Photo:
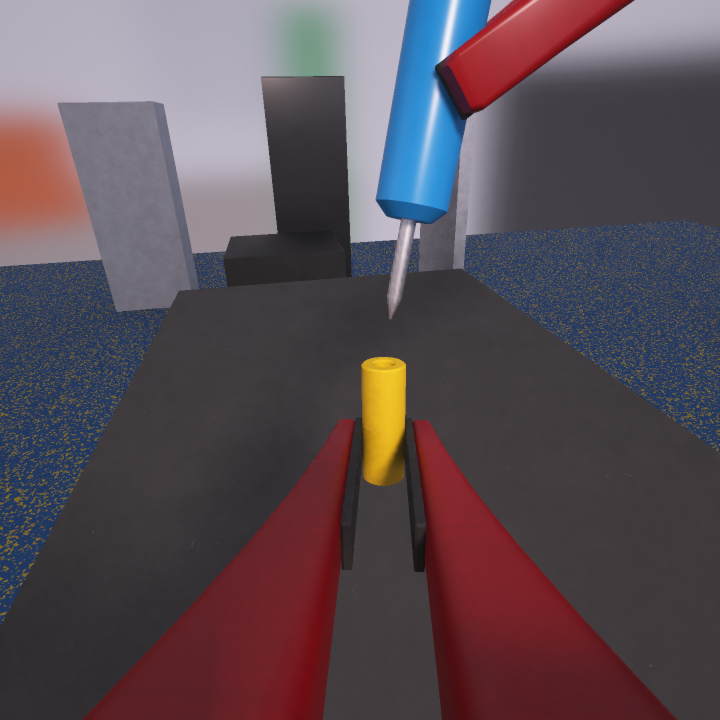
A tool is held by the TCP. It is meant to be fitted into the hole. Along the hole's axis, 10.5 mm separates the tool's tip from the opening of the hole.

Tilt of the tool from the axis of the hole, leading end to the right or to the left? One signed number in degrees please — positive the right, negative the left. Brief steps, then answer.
Leading end at [390, 319]
30 mm back along its center line: [427, 121]
If it were straight, that would be at [391, 114]
The difference has a component of 36.7 px to the right
At about 6.89 px/mm, that's 36.7 / 6.89 = 5.3 mm
Its tail end leans asin(5.3 / 30) = 10° that way, so its leading end points to the left
Answer: -10
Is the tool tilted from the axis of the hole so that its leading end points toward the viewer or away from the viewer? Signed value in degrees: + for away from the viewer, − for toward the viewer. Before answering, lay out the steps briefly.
If it were straight, the tool would be seen about 77° from end-on
It's seen about 82° from end-on
Its tail end leans 82 - 77 = 5° away from the viewer, so its leading end points toward the viewer
Answer: -5
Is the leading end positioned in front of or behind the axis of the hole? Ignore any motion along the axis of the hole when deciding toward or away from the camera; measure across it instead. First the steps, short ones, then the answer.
Leading end at [390, 319], hole at [383, 363]
Gap along the axis ≈ 10.5 mm
Pushed straight in, it lands at [389, 379]
Its miss has a component of 16.0 px toward the viewer
Scale that way ≈ 1.86 px/mm
Offset = 16.0 / 1.86 = 8.6 mm
Answer: in front
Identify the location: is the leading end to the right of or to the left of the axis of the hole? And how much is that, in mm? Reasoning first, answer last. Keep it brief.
Leading end at [390, 319], hole at [383, 363]
Gap along the axis ≈ 10.5 mm
Pushed straight in, it lands at [389, 379]
Its miss has a component of 6.2 px to the right
Scale that way ≈ 5.57 px/mm
Offset = 6.2 / 5.57 = 1.1 mm
Answer: right, 1.1 mm
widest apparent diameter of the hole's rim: 21 px
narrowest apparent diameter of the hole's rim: 7 px
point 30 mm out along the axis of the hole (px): [384, 194]
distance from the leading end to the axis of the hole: 8.7 mm
